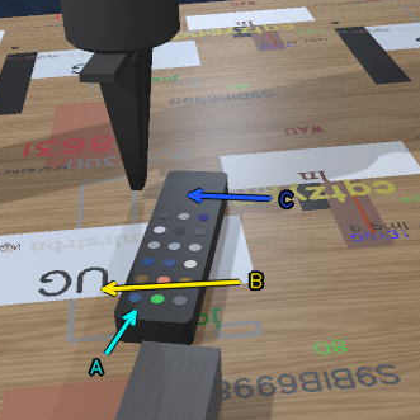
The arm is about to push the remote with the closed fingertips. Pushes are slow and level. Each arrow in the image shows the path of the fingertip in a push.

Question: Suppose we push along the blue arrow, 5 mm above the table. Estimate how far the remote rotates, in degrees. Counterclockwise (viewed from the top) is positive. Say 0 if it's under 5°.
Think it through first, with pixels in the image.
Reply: The push goes from (268, 198) to (190, 195).
In the image, it goes mostly left.
The center of mass is at (179, 246).
The push's line passes above the center of mass.
Pushing left, above the center of mass, turns it counterclockwise.
Answer: 17
